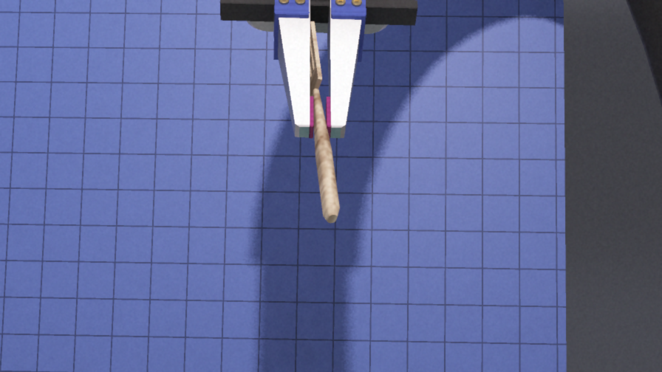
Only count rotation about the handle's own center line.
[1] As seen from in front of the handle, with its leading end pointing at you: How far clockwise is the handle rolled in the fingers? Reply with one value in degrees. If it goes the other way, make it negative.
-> 12.1
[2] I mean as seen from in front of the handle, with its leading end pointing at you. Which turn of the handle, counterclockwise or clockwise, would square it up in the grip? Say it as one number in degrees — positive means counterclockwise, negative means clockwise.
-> 12.1
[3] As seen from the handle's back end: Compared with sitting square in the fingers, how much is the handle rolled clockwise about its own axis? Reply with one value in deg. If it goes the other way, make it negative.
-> -12.1
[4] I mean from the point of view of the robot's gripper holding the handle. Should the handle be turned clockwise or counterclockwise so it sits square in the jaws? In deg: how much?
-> 12.1° clockwise
